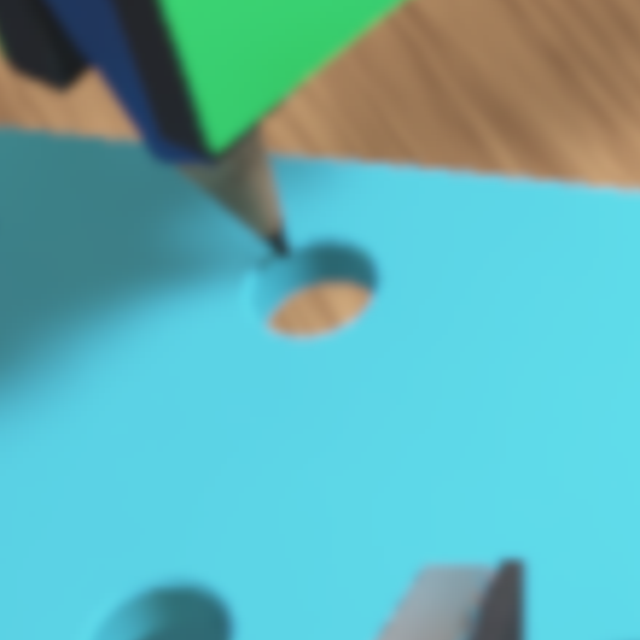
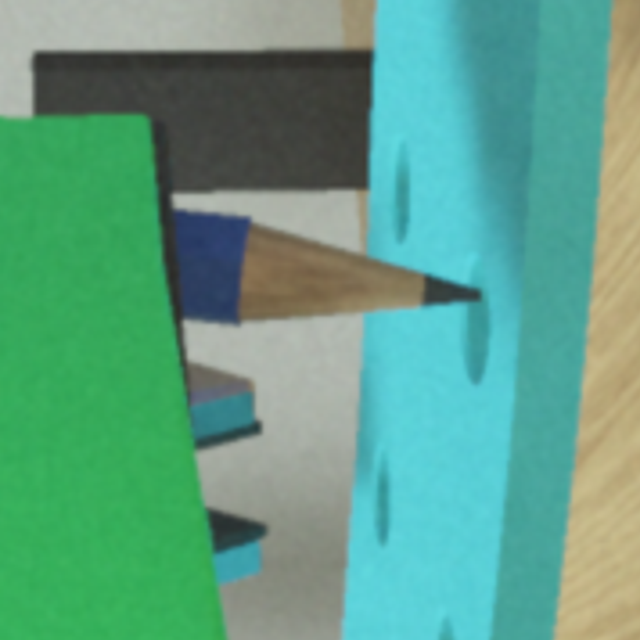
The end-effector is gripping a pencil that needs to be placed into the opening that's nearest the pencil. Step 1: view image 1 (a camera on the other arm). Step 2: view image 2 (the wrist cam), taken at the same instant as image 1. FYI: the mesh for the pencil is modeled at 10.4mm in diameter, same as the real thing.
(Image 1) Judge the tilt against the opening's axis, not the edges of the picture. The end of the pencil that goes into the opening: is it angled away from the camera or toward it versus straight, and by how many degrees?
Away from the camera, 8°
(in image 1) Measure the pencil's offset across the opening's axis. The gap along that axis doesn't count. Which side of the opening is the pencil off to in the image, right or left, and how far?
Left, 1.3 mm
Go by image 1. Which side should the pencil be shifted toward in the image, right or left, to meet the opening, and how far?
Right, 1.3 mm
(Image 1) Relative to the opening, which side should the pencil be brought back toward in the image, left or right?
Right
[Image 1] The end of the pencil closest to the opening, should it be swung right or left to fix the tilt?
It should be swung left.
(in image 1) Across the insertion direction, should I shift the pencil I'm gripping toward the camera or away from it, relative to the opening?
I should shift it toward the camera.
